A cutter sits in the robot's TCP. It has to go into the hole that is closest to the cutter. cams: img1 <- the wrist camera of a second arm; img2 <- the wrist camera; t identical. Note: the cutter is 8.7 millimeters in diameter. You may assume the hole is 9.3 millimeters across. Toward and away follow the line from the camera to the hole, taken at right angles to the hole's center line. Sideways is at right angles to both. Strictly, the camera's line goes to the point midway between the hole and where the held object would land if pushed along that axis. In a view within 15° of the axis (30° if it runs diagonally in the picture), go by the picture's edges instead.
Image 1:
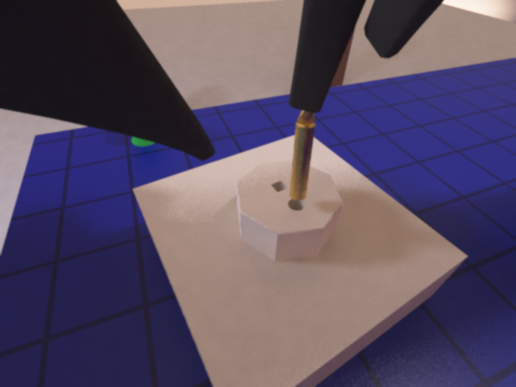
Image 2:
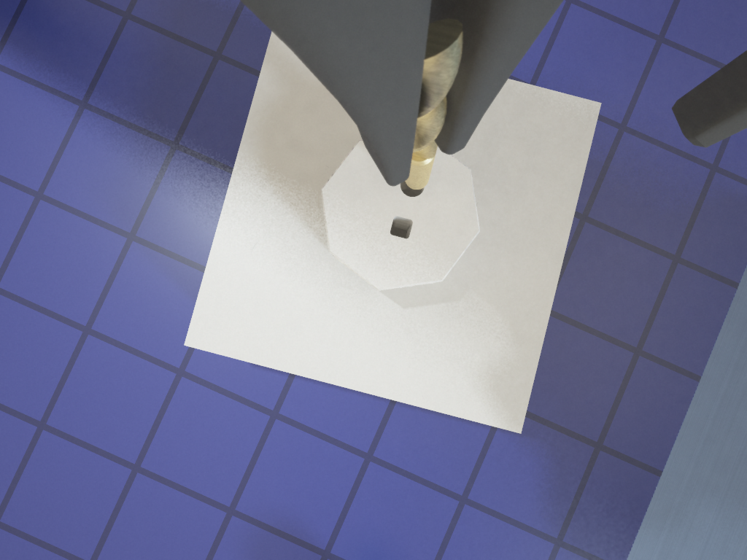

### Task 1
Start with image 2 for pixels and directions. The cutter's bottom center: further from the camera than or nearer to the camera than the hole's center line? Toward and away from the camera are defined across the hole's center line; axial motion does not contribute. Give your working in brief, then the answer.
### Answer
Image 2: bottom at (416,177), hole at (412,184)
Image 1: bottom at (297,196), hole at (296,204)
Let g be the gap along the axis, d the offset away from image 2's camera, and s the offset to the right in image 2
s ≈ 0.6 mm
In image 2 it looks 2.8 mm out along the axis: 0.29 g + 0.96 d - 0.01 s = 2.8
In image 1 it looks 4.0 mm out along the axis: 0.7 g - 0.58 d - 0.42 s = 4.0
Solving: g = 6.8 mm, d = 0.9 mm
Answer: Further
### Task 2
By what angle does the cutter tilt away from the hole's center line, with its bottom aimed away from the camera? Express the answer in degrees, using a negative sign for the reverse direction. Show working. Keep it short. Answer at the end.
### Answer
If it were straight, the cutter would be seen about 18° from end-on
It's seen about 10° from end-on
Its rear end leans 18 - 10 = 8° nearer to the camera, so its bottom points further from the camera
Answer: 8
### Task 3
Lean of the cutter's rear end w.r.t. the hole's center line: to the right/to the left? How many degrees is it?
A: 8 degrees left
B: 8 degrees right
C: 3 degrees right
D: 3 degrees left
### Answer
D
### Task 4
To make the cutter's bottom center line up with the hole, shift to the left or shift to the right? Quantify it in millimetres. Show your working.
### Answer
Bottom at (416,177), hole at (412,184)
Gap along the axis ≈ 6.8 mm
Pushed straight in, it lands at (414,183)
Its miss has a component of 1.5 px to the right
Scale that way ≈ 2.64 px/mm
Offset = 1.5 / 2.64 = 0.6 mm
Answer: Left, 0.6 mm
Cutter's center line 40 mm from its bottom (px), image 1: (305,125)
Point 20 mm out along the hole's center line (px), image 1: (300,176)
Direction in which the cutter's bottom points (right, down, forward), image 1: [-0.01, 0.82, 0.57]
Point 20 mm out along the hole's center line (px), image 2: (419,167)
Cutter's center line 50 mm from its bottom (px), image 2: (420,137)
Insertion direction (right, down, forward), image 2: [-0.01, 0.04, 1.00]
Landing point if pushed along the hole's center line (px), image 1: (296,205)
